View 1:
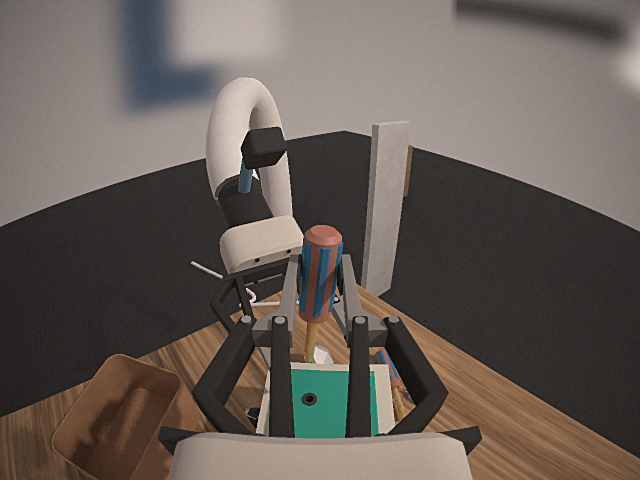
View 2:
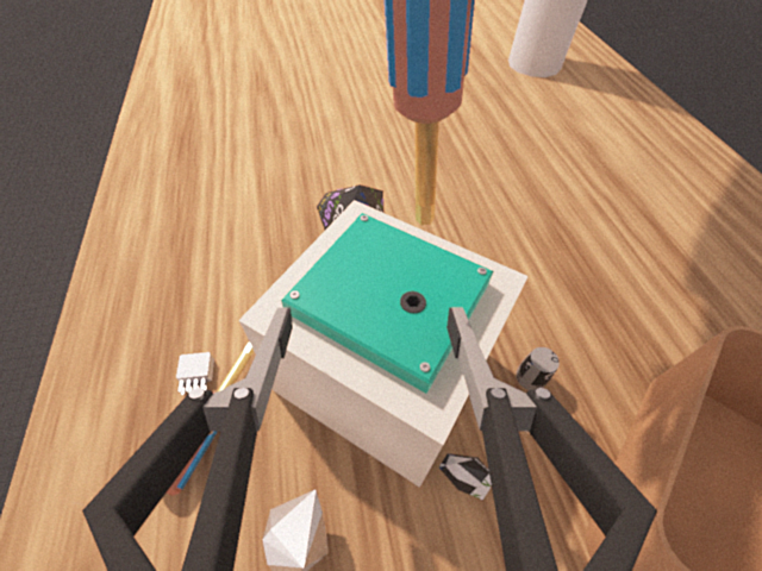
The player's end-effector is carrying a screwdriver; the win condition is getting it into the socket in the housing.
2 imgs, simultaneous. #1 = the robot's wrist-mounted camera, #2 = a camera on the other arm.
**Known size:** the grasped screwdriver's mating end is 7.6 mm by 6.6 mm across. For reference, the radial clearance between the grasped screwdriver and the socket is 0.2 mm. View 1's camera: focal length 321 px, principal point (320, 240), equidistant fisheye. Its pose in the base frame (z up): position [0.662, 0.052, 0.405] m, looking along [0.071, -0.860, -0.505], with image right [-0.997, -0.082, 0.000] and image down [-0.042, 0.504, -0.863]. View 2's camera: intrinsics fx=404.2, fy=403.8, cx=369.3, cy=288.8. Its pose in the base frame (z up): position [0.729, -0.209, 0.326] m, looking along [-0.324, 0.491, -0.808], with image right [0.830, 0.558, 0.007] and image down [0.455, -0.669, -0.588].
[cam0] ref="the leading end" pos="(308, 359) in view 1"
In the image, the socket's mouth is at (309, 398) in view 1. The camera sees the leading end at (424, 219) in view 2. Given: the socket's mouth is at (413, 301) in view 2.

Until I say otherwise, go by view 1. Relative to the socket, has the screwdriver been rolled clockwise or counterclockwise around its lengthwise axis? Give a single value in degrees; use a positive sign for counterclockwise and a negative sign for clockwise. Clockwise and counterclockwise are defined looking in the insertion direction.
3
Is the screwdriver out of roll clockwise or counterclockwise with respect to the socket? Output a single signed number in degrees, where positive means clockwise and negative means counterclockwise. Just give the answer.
-3
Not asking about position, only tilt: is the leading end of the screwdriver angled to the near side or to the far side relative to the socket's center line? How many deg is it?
1° to the near side
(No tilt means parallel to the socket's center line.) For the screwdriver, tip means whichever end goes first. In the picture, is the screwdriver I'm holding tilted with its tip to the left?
Yes
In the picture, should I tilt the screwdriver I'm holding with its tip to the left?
No
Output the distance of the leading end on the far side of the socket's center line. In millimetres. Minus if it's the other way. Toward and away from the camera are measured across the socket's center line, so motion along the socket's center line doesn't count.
0.4
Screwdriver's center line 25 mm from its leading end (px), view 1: (311, 336)
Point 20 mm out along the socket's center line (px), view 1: (308, 386)
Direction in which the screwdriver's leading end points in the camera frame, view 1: [-0.10, 0.87, 0.49]
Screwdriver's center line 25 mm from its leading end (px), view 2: (426, 166)
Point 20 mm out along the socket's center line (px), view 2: (417, 277)
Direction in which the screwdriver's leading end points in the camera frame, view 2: [0.09, 0.61, 0.79]
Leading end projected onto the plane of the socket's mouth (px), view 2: (411, 301)
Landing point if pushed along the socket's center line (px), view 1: (310, 398)
